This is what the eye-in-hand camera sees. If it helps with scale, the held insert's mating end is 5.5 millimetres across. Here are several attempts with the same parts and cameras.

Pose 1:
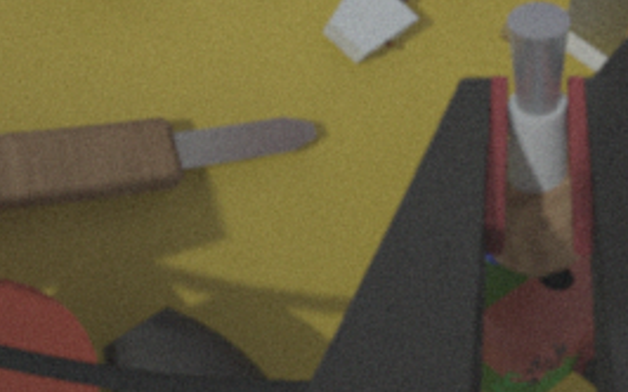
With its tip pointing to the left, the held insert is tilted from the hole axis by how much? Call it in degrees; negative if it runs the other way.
-11
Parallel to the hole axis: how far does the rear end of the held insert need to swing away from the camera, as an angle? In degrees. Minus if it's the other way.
4
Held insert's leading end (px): (535, 265)
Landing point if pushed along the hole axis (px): (534, 269)

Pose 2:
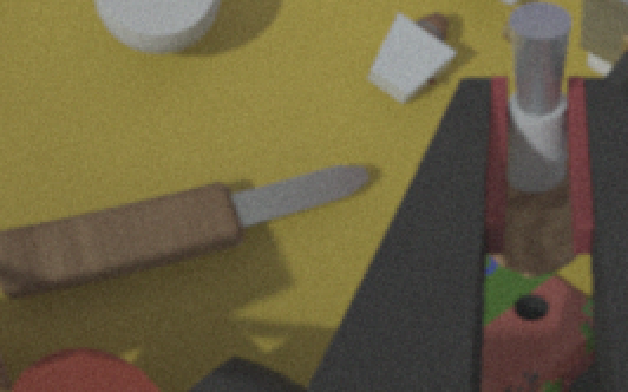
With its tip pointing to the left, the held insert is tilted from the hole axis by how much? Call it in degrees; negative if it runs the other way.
1
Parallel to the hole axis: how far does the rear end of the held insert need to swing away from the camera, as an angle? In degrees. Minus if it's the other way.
0
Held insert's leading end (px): (532, 265)
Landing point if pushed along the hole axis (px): (532, 307)

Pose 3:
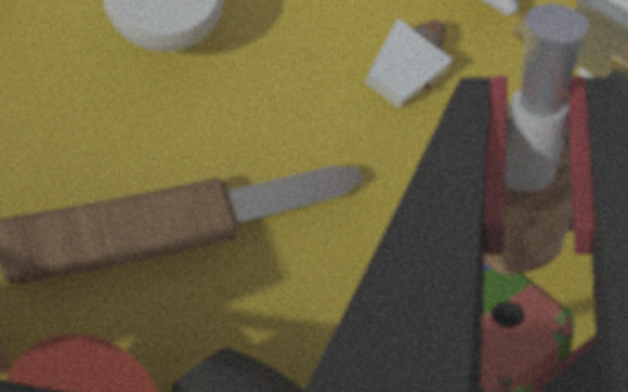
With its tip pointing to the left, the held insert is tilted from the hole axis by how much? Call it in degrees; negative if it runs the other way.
6
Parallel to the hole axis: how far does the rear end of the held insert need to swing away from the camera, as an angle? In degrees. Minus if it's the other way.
1
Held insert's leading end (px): (507, 262)
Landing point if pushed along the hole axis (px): (505, 328)

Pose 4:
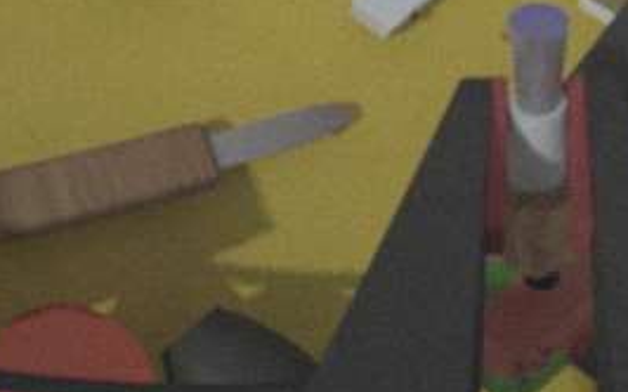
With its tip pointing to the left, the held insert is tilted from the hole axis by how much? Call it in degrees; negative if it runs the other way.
-4
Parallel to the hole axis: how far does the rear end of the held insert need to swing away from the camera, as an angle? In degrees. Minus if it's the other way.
-5
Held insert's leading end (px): (535, 265)
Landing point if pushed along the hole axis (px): (534, 276)

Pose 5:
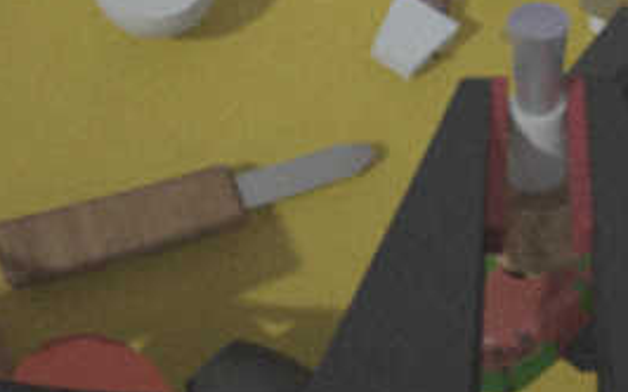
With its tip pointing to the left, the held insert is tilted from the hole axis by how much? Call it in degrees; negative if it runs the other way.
3
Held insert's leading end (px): (535, 265)
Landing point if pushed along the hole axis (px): (535, 268)
